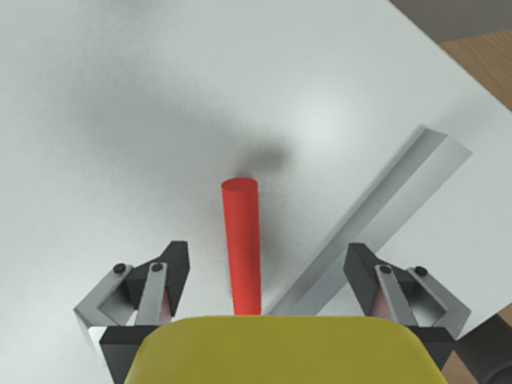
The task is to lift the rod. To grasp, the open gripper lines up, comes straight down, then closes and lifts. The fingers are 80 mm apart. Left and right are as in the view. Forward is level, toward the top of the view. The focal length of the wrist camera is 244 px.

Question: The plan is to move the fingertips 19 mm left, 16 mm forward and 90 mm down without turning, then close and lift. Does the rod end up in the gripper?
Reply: No.

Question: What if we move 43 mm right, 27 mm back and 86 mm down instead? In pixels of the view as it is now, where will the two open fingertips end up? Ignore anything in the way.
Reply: (264, 214) and (355, 215)

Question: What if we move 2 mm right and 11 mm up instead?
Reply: (187, 270) and (358, 272)

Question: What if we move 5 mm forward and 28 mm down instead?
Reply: (199, 217) and (330, 219)

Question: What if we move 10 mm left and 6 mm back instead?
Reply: (170, 265) and (324, 266)

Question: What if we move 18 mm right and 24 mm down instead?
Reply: (228, 228) and (360, 230)

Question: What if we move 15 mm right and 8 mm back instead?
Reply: (219, 267) and (370, 268)

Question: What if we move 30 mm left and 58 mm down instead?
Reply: (165, 203) and (276, 204)

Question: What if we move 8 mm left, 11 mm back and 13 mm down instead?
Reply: (183, 255) and (321, 256)
